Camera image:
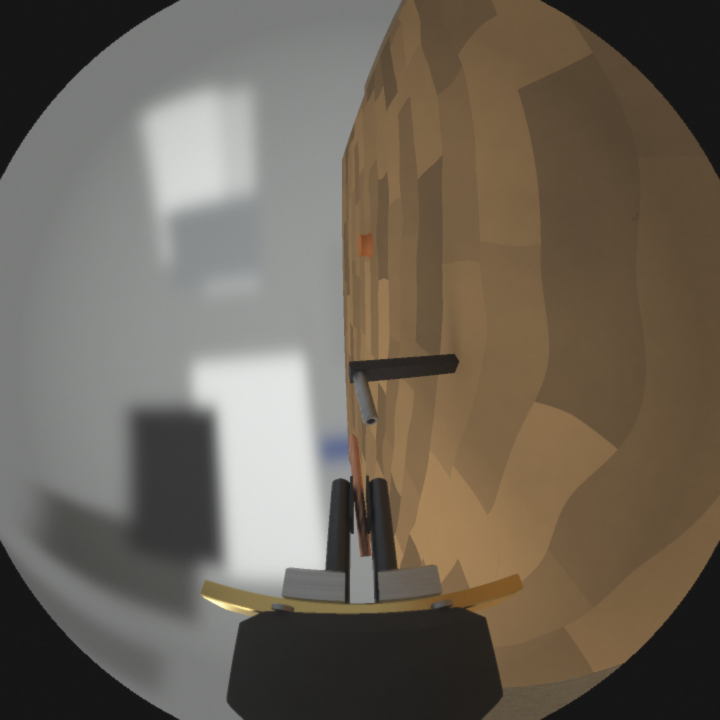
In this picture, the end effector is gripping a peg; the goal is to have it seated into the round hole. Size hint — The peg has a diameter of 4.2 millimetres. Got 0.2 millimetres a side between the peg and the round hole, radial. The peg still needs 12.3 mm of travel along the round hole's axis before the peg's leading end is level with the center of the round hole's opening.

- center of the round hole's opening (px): (370, 421)
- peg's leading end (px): (352, 434)
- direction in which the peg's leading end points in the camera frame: [-0.10, -0.70, 0.71]
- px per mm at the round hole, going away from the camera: 1.0
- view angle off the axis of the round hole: 56°
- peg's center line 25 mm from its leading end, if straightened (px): (362, 484)
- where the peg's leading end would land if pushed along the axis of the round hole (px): (348, 413)

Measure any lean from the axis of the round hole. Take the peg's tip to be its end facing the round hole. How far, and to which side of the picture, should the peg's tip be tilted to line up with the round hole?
5° to the left

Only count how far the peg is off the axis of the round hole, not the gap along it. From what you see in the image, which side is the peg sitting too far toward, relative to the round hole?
The left

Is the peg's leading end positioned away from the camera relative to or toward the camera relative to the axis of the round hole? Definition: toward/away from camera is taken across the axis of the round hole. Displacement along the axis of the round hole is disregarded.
toward

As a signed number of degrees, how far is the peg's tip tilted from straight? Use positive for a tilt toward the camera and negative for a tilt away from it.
+3°

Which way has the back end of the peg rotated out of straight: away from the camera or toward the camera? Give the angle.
Away from the camera, 3°
